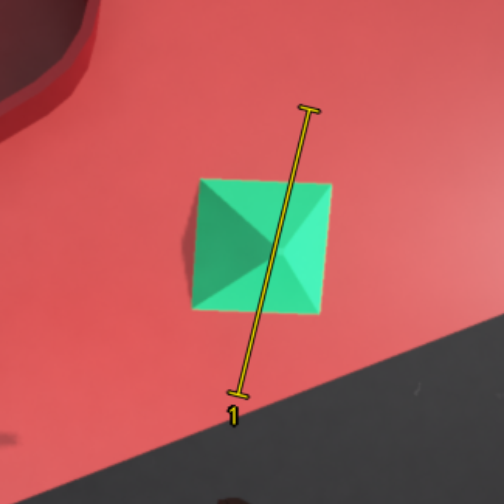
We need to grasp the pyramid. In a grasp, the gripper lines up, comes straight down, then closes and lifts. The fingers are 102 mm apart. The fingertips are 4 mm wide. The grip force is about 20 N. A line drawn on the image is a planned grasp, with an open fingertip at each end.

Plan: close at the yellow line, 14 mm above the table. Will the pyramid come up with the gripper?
No.
